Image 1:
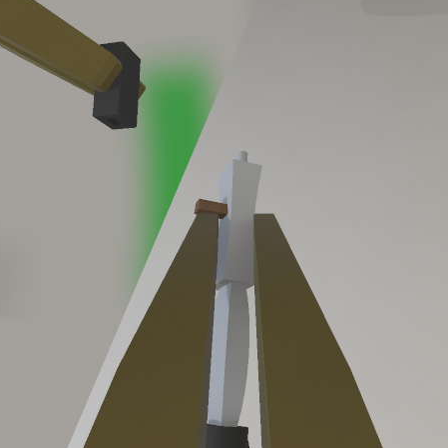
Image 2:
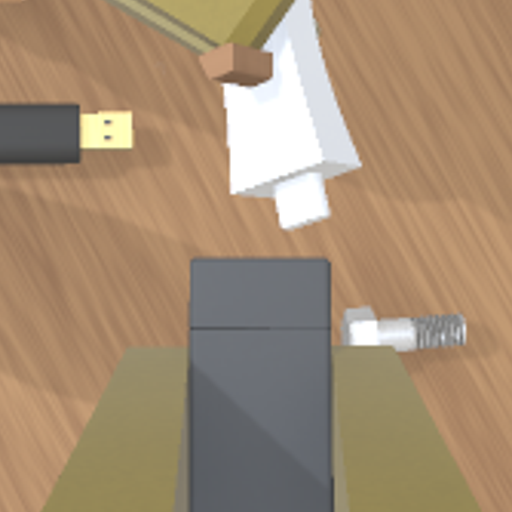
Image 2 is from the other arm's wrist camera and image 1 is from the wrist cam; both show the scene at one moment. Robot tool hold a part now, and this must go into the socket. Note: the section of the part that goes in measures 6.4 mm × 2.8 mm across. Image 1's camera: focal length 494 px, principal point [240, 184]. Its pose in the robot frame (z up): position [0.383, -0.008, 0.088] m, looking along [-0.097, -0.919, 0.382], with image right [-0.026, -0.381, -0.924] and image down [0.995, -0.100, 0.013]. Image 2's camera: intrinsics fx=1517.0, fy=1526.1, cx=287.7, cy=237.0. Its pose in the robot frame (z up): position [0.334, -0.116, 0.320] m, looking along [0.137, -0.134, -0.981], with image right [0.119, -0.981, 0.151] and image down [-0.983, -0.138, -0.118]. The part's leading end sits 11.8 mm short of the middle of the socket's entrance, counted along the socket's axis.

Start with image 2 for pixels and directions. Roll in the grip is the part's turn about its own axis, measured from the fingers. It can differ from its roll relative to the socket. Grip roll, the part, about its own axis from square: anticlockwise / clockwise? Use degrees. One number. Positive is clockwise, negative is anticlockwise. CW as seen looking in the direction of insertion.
20
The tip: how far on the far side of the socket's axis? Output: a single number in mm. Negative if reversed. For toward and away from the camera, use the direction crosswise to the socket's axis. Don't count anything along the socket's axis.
39.2
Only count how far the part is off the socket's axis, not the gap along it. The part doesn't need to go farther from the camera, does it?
No, it doesn't.
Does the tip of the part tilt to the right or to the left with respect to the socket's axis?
right
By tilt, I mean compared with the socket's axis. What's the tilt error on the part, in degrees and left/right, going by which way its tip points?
12° right
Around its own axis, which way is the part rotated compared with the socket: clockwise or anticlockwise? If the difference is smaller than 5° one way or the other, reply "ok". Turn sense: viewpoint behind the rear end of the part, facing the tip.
clockwise
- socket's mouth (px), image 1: [115, 122]
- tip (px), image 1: [240, 155]
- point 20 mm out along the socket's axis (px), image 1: [110, 184]
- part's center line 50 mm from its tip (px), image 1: [228, 328]
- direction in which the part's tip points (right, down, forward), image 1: [0.06, -0.91, 0.41]
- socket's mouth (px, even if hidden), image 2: [260, 265]
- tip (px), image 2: [306, 222]
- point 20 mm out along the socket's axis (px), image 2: [259, 55]
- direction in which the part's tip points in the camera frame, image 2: [0.21, 0.96, -0.18]
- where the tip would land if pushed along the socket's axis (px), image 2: [307, 322]
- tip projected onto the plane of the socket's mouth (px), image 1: [240, 118]
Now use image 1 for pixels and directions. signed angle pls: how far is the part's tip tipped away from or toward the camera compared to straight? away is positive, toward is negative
+11°
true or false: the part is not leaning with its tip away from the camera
false
